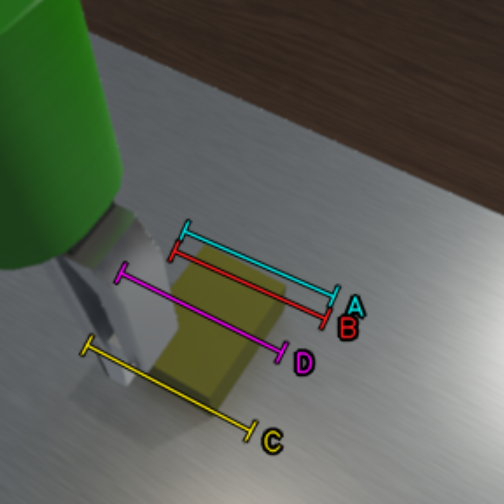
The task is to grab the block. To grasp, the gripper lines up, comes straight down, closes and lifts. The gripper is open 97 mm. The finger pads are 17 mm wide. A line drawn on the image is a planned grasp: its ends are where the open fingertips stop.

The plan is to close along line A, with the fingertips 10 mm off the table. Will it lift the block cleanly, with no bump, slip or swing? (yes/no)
no
